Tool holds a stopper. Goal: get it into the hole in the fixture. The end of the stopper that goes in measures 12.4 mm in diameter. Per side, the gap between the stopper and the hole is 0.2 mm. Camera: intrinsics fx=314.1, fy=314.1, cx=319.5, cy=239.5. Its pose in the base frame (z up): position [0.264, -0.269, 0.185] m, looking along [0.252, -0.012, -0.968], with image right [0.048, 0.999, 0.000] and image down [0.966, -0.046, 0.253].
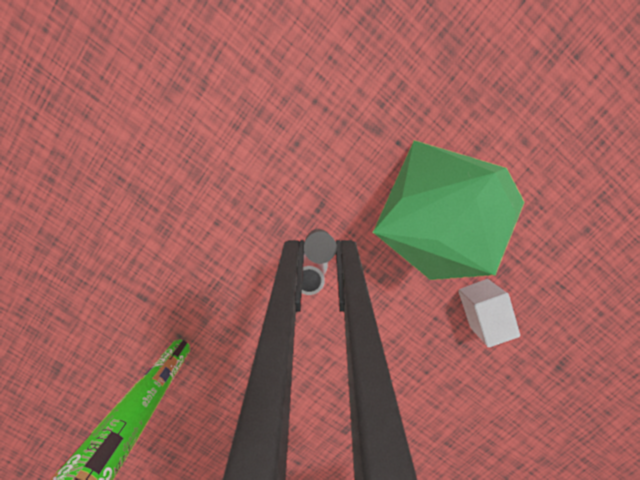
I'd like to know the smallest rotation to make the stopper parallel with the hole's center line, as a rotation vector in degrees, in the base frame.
[4, 5, 0]

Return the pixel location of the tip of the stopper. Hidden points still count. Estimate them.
(317, 238)

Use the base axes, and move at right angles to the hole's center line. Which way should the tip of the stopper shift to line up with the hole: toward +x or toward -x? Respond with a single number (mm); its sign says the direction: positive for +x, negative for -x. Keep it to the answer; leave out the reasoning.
24.9

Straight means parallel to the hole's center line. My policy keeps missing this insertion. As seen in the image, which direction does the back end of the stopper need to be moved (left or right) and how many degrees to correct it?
Left, 3 degrees

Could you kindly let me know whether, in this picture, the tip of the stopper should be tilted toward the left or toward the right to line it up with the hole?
The tip should be tilted toward the right.

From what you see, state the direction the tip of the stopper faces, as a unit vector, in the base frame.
[0.09, -0.06, -0.99]

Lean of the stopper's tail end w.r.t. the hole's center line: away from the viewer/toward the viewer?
Toward

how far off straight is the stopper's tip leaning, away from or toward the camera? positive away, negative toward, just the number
+5°

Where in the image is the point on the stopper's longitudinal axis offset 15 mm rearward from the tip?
(319, 244)

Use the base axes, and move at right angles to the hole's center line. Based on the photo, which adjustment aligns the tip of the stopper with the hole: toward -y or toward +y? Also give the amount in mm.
5.6 mm -y

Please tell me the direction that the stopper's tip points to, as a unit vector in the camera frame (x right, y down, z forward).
[-0.06, -0.16, 0.98]

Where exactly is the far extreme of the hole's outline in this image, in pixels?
(308, 291)

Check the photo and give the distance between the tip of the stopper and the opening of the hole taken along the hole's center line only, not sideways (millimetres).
9.9

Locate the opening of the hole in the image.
(309, 280)

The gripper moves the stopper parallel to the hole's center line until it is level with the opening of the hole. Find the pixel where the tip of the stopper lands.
(317, 233)

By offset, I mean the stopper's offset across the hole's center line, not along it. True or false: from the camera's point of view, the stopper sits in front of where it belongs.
True

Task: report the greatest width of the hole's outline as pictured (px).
24

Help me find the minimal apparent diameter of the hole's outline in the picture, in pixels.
23

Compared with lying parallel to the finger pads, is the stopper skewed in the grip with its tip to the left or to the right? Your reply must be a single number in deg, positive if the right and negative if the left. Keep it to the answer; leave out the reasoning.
-3
